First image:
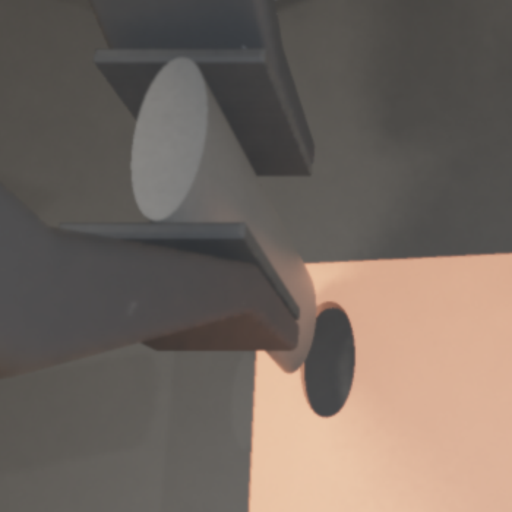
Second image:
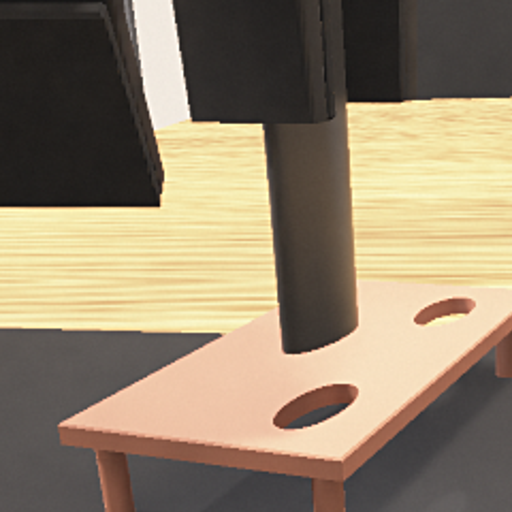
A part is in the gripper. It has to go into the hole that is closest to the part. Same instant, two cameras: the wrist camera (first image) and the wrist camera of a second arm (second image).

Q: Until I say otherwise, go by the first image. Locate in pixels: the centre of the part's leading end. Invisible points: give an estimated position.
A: (294, 318)

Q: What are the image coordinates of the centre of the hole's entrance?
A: (327, 357)

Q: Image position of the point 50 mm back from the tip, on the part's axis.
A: (202, 184)

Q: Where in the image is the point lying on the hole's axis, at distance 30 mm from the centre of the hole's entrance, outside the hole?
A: (292, 304)

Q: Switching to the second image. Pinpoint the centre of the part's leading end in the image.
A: (321, 336)

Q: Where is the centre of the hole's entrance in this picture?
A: (317, 405)

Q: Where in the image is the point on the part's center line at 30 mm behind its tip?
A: (307, 134)

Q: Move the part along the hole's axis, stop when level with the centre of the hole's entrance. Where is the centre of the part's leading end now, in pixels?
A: (327, 414)

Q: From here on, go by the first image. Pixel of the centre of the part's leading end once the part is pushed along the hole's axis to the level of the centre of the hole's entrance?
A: (309, 340)

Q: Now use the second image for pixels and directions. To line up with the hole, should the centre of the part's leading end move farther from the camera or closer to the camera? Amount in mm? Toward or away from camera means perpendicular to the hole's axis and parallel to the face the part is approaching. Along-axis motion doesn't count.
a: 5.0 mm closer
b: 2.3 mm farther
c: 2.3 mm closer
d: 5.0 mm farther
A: d

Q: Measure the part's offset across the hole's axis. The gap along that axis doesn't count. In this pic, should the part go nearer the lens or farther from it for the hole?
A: Farther

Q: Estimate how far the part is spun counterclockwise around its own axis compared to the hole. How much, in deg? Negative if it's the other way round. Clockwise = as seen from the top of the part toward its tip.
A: -3.1

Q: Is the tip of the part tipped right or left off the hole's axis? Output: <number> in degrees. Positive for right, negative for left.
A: 0.0

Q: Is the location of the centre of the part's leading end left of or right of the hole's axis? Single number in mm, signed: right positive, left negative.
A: +1.5

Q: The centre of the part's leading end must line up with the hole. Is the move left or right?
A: left

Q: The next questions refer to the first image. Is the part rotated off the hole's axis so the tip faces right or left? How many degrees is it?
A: 0.0 degrees

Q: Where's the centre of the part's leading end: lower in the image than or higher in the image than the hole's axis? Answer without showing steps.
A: higher

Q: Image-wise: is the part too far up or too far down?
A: Too far up
